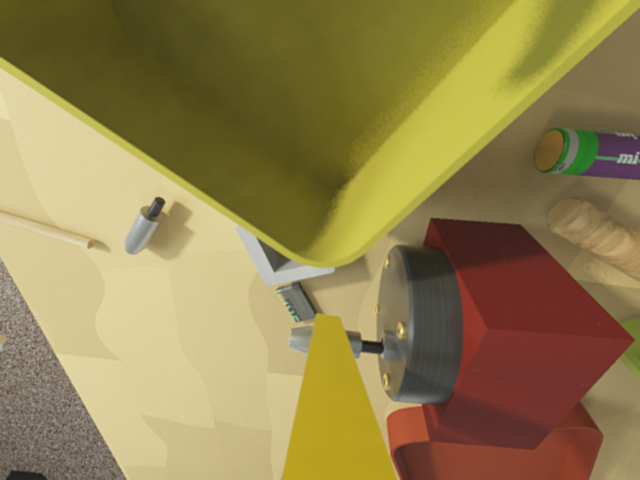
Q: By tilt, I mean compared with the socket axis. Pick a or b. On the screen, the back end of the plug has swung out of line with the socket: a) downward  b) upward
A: b
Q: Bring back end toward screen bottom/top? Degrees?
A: Toward screen bottom, 1.8°
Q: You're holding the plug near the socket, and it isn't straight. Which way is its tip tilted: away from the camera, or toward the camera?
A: away
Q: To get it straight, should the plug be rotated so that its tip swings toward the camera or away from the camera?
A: Toward the camera
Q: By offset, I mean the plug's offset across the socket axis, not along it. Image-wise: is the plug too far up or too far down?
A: Too far down
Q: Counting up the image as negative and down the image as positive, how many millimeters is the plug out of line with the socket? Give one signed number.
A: +1.7 mm
